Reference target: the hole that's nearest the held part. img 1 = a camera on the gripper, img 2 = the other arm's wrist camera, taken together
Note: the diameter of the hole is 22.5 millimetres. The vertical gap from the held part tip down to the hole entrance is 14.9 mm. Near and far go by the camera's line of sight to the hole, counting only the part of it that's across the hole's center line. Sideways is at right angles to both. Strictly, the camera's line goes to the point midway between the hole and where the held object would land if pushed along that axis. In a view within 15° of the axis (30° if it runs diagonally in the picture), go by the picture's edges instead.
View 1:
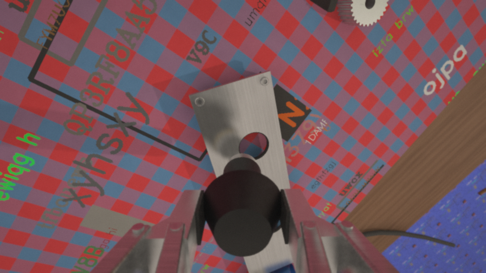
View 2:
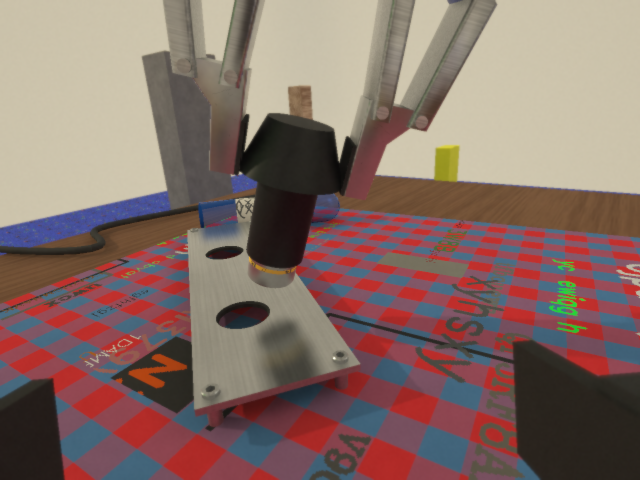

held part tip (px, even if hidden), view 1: (242, 167)
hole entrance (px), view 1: (254, 146)
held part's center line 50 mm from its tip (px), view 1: (242, 208)
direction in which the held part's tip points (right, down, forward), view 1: [-0.01, -0.32, 0.95]
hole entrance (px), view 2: (243, 314)
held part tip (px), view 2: (270, 275)
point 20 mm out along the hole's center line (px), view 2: (237, 274)
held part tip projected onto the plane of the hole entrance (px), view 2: (273, 303)
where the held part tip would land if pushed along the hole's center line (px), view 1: (236, 156)
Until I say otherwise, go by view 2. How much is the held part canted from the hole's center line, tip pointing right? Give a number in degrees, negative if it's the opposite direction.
-14
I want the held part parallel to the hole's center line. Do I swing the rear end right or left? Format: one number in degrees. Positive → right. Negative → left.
-14
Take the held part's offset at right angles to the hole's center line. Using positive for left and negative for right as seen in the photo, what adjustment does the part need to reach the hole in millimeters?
+14.3 mm
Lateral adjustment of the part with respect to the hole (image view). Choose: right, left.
Left
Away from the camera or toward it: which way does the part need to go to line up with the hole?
toward
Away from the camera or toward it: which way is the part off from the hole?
away
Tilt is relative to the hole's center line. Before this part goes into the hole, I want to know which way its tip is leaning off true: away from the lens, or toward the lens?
Away from the lens
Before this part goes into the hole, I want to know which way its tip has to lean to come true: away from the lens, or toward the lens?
Toward the lens
